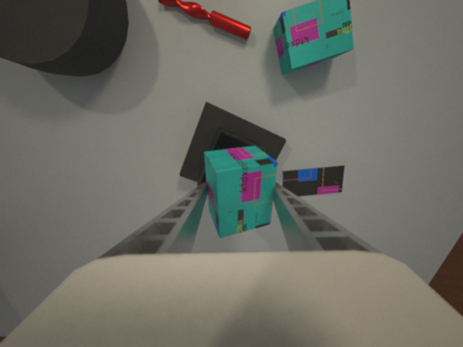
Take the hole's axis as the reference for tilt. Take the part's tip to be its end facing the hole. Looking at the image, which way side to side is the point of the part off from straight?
Left
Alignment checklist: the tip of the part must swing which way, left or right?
right
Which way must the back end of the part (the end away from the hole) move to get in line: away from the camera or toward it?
Toward it
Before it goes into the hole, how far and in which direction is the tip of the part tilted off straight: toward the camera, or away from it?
9° toward the camera
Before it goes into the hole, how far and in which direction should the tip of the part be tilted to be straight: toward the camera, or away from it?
9° away from the camera
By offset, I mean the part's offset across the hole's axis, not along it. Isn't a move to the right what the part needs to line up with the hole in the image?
Yes
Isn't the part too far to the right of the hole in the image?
No
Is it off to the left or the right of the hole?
left
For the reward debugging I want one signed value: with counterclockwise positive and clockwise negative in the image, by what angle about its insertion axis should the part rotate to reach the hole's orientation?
-25°
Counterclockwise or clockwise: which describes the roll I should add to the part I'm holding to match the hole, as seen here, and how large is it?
Clockwise, 25°.
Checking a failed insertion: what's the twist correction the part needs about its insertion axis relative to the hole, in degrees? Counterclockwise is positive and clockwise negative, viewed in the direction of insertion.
-25°
